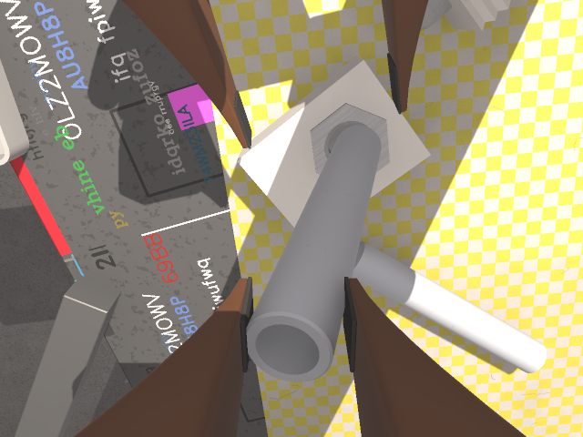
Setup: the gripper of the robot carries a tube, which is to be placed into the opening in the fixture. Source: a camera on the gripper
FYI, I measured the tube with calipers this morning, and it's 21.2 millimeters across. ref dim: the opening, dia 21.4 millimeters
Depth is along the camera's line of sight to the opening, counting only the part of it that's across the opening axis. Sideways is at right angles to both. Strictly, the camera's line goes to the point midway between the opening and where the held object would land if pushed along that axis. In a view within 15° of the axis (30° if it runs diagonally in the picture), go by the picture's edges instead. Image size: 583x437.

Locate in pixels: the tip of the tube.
(358, 147)
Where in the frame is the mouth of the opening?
(350, 147)
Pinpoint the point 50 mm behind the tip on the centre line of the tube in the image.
(342, 192)
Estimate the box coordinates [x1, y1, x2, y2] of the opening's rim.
[328, 125, 372, 168]
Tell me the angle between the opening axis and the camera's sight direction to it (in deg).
15.3°
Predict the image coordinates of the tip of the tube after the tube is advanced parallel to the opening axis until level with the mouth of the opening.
(356, 142)
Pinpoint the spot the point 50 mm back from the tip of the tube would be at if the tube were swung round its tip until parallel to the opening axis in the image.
(374, 179)
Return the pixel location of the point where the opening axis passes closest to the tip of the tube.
(352, 151)
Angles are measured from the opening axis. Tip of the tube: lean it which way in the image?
Left
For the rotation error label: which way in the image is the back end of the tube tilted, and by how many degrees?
Left, 14.6°
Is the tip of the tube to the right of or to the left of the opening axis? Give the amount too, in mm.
Right, 3 mm
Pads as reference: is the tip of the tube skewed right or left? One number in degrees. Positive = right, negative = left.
13.2
